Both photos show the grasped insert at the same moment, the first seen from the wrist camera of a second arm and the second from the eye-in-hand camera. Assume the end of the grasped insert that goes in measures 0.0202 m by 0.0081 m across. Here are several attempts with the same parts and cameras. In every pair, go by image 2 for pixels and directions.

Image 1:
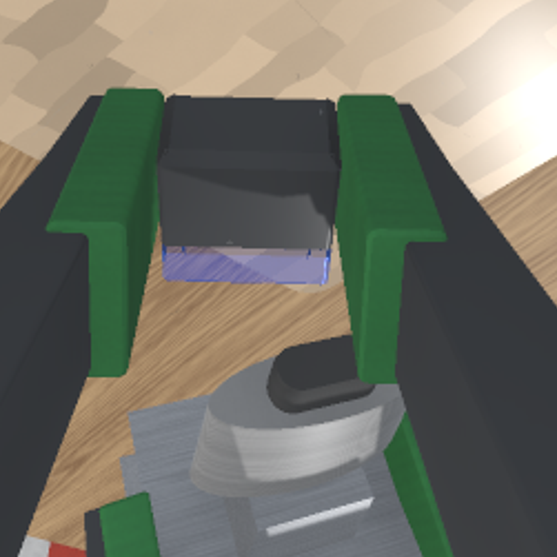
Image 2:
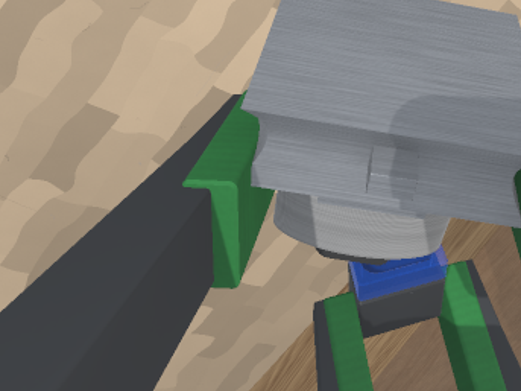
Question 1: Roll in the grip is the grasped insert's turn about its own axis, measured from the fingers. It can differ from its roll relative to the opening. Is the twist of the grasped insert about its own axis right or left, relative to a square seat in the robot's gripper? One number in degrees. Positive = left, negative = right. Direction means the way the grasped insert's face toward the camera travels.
0

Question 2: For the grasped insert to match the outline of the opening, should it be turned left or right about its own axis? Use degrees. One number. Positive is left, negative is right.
-19

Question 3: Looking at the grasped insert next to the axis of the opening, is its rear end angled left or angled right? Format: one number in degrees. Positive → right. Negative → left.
+9

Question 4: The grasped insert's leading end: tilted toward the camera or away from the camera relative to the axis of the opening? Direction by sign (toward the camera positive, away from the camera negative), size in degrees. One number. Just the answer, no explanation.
0

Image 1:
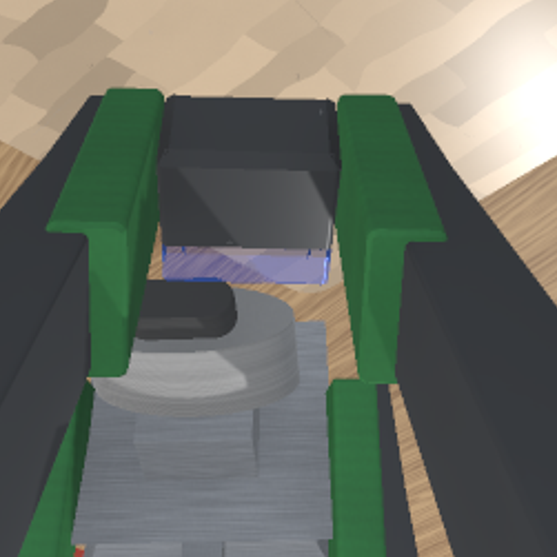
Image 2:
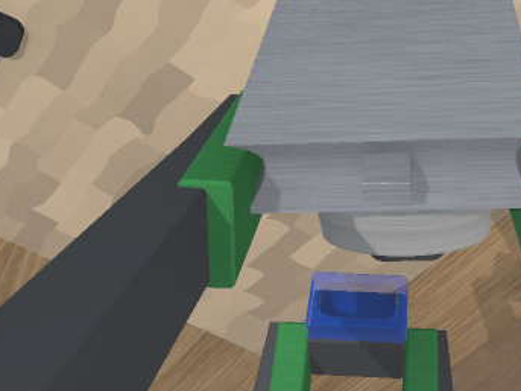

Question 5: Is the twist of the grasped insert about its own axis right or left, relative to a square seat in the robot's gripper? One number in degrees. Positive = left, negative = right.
0

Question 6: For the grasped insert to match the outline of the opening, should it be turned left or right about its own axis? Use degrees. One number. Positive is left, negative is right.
0

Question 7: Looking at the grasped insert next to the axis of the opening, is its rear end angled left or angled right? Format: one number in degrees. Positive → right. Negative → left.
-6

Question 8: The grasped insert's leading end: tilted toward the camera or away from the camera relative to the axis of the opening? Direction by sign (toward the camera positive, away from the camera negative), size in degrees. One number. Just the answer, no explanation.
0
